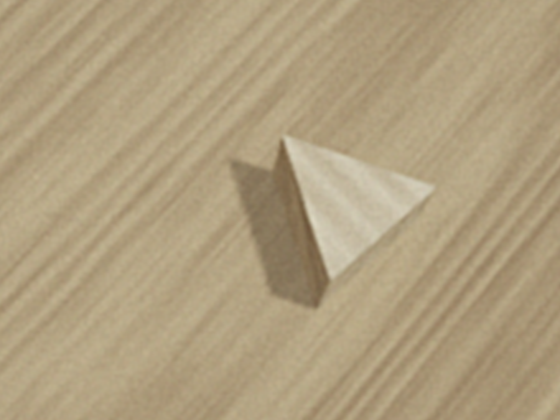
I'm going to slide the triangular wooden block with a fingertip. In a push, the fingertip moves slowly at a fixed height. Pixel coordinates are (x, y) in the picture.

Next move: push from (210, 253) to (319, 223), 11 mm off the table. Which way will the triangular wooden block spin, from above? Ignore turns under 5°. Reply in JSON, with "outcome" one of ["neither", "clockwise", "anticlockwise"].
{"outcome": "neither"}

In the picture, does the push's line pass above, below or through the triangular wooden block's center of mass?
Through it

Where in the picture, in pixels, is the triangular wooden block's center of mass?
(342, 217)

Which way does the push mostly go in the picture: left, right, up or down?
right
